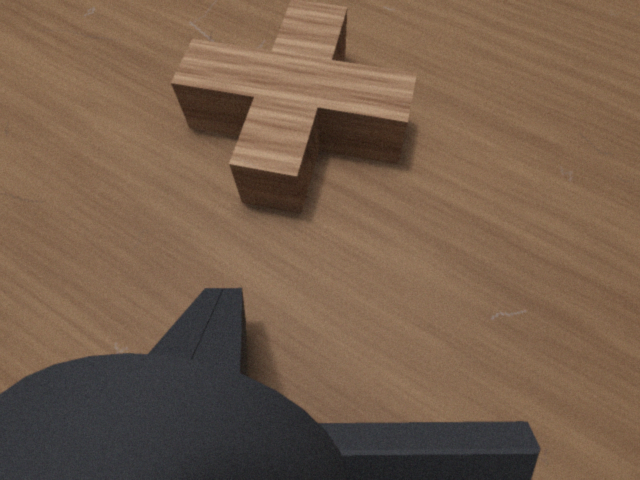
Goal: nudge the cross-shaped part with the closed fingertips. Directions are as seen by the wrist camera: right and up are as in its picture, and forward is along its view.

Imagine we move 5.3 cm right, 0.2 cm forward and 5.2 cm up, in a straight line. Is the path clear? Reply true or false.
true

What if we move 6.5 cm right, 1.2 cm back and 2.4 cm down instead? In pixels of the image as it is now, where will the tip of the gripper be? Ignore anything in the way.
[493, 413]

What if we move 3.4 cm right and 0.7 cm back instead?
[361, 306]

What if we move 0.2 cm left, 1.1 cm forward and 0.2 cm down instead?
[225, 306]

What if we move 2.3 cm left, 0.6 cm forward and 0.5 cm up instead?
[147, 280]
